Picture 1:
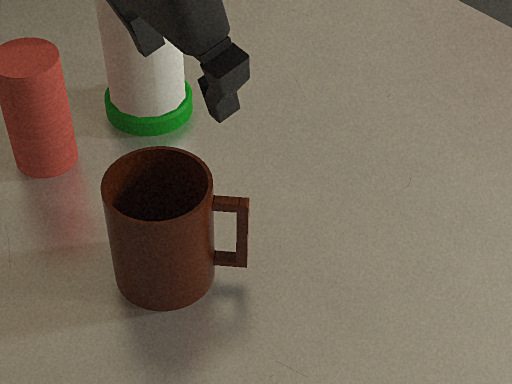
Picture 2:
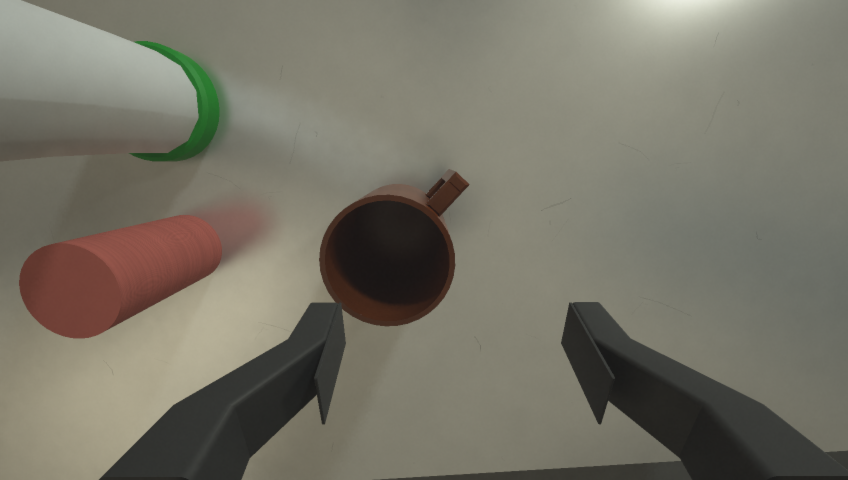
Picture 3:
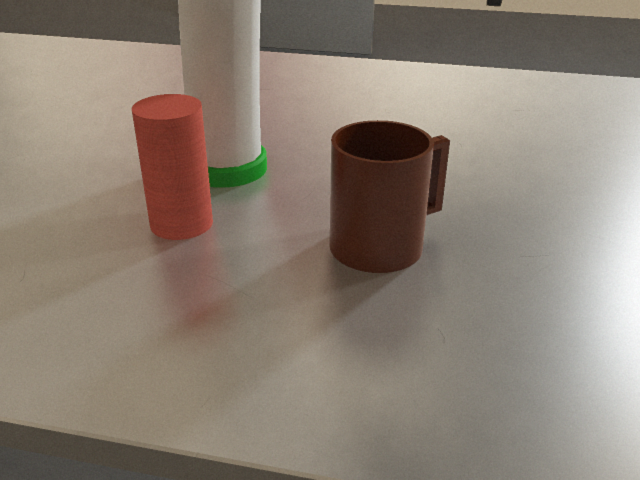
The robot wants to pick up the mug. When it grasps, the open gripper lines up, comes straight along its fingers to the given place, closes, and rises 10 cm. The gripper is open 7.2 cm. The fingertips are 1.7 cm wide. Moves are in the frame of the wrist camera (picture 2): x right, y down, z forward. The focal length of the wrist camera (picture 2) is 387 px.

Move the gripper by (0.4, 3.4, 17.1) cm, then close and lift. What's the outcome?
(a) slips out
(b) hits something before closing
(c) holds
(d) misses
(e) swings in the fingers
d

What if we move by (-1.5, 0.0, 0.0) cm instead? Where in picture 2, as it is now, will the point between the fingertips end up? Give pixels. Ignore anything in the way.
(408, 323)

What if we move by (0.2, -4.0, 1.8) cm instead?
(455, 205)
